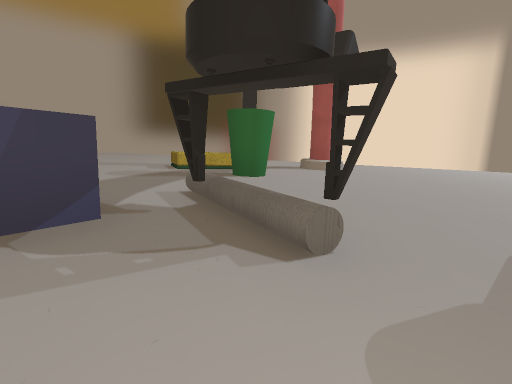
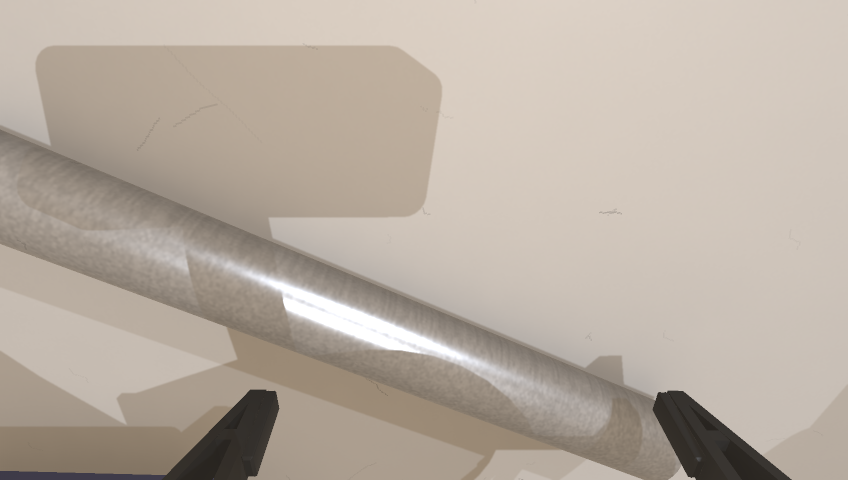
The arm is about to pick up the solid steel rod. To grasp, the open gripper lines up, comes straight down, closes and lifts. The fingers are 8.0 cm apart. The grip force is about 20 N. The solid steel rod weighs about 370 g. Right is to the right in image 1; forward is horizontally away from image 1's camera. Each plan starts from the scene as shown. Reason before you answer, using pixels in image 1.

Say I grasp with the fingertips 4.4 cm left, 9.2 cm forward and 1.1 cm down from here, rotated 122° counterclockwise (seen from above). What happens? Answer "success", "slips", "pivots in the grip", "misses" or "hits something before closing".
Open fingertips: (192, 190) and (213, 178)
Their height above the table: 0.8 cm
Way in: clear.
The fingers overlap it by 1.2 cm from their tips.
They meet a corner or a slope.
That's too steep for friction to hold.
Answer: slips

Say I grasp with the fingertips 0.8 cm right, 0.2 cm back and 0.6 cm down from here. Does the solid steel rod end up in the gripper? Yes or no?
Open fingertips: (214, 191) and (342, 210)
Their height above the table: 1.3 cm
Way in: clear.
The fingers overlap it by 0.6 cm from their tips.
They meet a corner or a slope.
That's too steep for friction to hold.
Answer: No

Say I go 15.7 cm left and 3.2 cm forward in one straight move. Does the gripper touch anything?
Path of the gripper's tip: (254, 188) to (14, 173)
Height above the table: 1.8 cm to 1.8 cm
After 1.5 cm, a finger hits the solid steel rod at (291, 196).
Answer: Yes

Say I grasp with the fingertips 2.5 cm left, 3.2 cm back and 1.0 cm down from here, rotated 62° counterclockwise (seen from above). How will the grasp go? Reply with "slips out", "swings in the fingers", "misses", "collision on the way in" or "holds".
Open fingertips: (89, 229) and (274, 212)
Their height above the table: 0.8 cm
Way in: a finger hits the solid steel rod at (278, 192).
Answer: collision on the way in

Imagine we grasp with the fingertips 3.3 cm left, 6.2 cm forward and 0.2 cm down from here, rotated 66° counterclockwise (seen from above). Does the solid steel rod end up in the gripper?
Open fingertips: (157, 179) and (255, 176)
Their height above the table: 1.6 cm
Way in: clear.
The fingers overlap it by 0.3 cm from their tips.
They meet a corner or a slope.
That's too steep for friction to hold.
Answer: No

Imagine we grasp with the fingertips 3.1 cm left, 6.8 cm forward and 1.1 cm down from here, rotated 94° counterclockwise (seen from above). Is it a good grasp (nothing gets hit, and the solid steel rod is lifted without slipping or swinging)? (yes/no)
Open fingertips: (177, 194) and (242, 183)
Their height above the table: 0.7 cm
Way in: clear.
The fingers overlap it by 1.2 cm from their tips.
Width at the pads: 2.5 cm
Once gripped, the pads press on it about 30° from head-on.
Weight: about 370 g
Center of mass: (235, 196), 4.5 cm horizontally from the middle of where it's gripped
That's more twist than the pads can resist.
Answer: no
